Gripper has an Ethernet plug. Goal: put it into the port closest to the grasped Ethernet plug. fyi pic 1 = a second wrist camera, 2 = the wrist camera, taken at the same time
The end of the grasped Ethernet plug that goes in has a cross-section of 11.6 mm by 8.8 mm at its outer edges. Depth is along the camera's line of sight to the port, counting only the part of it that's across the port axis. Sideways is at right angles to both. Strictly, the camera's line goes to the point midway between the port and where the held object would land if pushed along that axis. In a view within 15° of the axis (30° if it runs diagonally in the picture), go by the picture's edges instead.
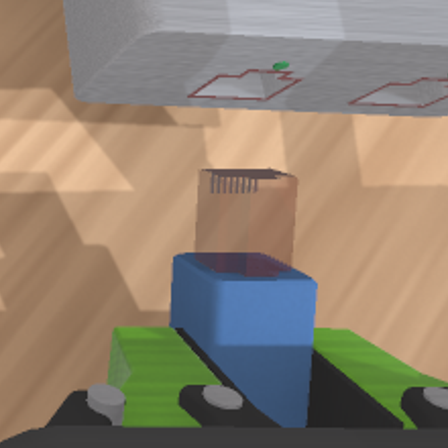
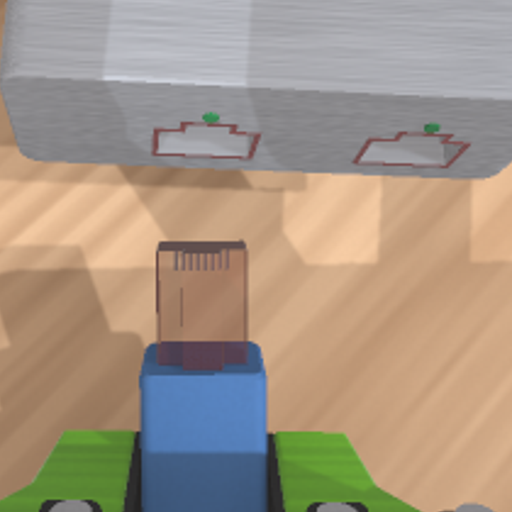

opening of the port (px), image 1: (243, 87)
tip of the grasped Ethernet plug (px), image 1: (247, 172)
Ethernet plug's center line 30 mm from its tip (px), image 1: (235, 355)
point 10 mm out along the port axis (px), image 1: (256, 148)
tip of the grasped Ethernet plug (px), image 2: (201, 245)
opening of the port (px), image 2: (204, 144)
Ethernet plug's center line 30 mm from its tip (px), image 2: (204, 465)
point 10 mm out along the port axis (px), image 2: (204, 216)
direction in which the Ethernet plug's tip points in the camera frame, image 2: [-0.01, -0.99, -0.12]
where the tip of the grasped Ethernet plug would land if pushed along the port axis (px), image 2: (202, 153)
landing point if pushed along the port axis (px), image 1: (231, 95)
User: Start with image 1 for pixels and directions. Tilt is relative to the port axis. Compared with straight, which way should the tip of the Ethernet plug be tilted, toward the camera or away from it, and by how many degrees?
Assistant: Away from the camera, 24.8°
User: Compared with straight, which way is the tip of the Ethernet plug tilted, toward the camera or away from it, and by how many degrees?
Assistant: Toward the camera, 24.8°
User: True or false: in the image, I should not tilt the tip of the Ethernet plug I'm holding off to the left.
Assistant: False
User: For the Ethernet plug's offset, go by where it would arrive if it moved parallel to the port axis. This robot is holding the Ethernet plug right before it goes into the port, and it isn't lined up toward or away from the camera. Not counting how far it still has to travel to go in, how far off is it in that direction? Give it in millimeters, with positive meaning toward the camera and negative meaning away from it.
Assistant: -2.5 mm
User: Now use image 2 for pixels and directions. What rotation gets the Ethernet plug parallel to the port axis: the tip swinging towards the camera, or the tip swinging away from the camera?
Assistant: away
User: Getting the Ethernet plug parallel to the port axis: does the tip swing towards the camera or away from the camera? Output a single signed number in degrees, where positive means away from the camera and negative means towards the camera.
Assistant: 27.9
